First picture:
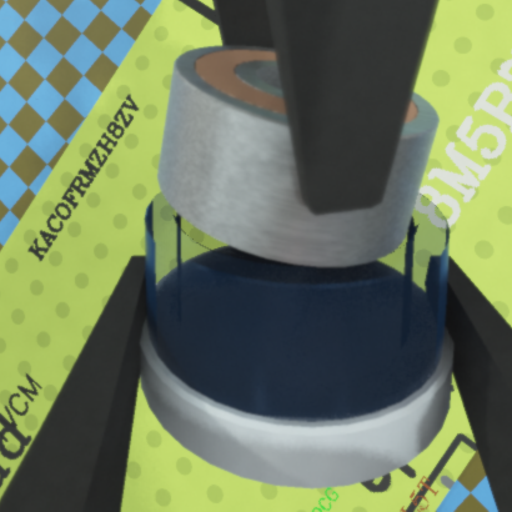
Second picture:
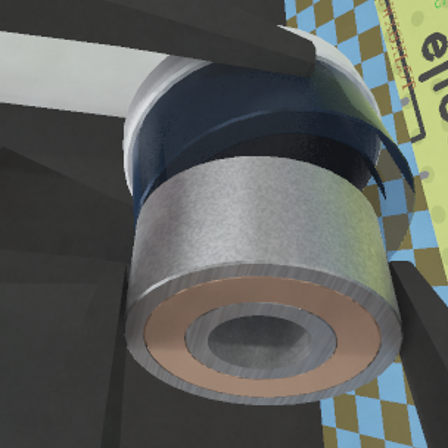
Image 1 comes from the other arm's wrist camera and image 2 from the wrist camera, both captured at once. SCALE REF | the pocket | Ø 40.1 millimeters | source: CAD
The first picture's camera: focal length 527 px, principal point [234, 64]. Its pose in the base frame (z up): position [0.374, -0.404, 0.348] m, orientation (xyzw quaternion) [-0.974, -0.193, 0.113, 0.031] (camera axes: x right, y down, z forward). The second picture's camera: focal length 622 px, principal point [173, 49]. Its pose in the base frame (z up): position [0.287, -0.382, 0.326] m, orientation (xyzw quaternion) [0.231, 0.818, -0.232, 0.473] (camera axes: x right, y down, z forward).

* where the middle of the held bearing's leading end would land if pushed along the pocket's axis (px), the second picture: [248, 214]
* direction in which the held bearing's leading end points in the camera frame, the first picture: [-0.17, 0.95, 0.26]
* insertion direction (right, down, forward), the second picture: [-0.09, -0.48, 0.87]
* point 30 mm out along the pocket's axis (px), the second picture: [329, 387]
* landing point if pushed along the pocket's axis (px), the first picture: [280, 220]
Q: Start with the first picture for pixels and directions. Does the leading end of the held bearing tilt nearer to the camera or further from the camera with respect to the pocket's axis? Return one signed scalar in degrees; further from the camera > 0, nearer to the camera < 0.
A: +6.5
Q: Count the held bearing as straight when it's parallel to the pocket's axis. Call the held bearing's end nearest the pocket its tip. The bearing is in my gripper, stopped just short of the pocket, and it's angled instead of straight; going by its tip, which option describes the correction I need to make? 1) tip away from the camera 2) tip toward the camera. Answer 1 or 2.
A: 2
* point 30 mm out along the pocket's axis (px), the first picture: [295, 32]
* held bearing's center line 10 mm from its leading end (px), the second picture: [257, 293]
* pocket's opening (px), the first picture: [292, 206]
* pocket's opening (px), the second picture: [277, 226]
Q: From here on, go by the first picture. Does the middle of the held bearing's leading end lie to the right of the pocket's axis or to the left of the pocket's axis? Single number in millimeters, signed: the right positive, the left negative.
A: -2
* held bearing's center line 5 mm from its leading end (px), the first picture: [287, 158]
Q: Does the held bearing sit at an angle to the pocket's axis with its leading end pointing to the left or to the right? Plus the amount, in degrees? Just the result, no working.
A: 10.7° left
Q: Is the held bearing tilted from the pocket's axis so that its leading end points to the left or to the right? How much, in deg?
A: 10.7° left
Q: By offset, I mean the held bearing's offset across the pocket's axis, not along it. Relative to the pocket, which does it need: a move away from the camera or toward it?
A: away
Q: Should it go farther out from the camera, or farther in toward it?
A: Farther out from the camera, 6 mm.
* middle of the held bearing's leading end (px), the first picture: [281, 186]
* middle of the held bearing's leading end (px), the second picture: [255, 238]
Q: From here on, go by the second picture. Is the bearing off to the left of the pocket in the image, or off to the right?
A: It's off to the left.
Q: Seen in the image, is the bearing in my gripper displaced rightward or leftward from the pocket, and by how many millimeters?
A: Leftward, 4 mm
